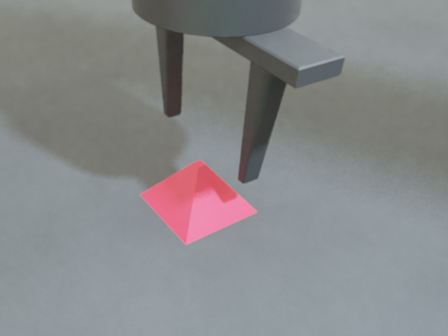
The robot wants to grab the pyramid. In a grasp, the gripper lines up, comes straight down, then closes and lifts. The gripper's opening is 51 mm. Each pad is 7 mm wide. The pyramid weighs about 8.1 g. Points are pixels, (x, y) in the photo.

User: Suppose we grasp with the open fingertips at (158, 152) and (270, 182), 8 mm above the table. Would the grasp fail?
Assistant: Yes.
